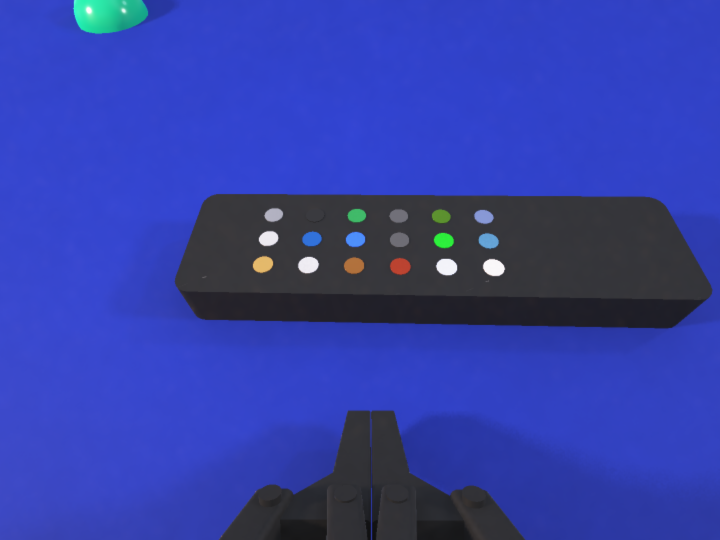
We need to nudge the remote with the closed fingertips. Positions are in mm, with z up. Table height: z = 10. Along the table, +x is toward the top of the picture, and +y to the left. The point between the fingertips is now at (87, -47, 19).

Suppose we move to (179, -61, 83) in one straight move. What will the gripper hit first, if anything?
Nothing

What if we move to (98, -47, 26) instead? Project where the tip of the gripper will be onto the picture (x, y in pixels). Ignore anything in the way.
(370, 384)
